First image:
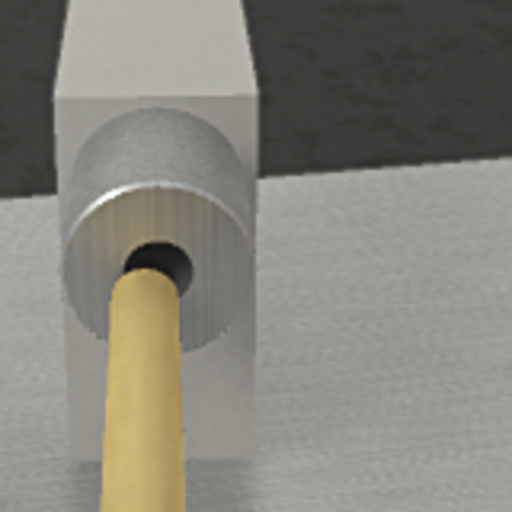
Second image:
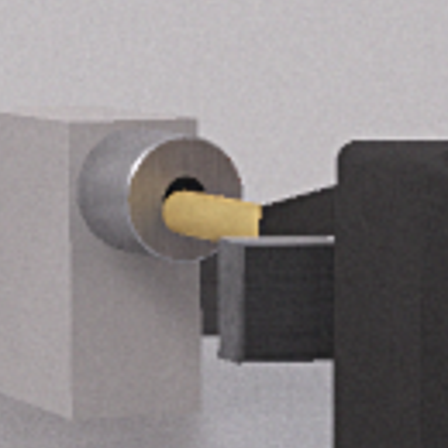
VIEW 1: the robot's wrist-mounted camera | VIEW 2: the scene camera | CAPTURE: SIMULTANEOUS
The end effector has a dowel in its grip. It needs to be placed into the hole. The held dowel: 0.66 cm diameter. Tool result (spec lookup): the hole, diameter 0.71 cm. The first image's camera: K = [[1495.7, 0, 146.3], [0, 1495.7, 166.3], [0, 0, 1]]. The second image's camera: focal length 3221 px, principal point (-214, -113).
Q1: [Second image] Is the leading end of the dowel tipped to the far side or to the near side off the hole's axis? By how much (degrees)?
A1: 0 deg
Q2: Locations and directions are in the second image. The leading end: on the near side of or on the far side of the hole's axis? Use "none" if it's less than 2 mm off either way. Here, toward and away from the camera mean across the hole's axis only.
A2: none
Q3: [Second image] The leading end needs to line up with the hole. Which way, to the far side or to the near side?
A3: Far side
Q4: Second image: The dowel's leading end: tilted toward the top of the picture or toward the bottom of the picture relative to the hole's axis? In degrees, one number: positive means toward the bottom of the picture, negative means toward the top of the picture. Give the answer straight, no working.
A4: 0
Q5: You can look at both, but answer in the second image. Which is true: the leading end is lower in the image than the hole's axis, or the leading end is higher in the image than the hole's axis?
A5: Lower
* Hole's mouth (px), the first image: (158, 272)
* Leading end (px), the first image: (144, 297)
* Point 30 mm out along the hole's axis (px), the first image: (160, 444)
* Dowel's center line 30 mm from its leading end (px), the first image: (143, 475)
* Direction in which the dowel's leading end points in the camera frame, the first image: [0.00, -0.40, 0.92]
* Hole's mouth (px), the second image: (185, 199)
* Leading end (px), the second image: (182, 212)
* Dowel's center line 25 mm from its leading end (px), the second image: (251, 225)
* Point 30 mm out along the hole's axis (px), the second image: (269, 214)
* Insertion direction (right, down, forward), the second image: [-0.29, 0.02, 0.96]
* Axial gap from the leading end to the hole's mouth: 1.8 mm
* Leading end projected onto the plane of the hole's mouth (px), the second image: (177, 211)
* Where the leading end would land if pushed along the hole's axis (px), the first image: (144, 288)
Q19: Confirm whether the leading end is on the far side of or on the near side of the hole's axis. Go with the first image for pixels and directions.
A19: Far side
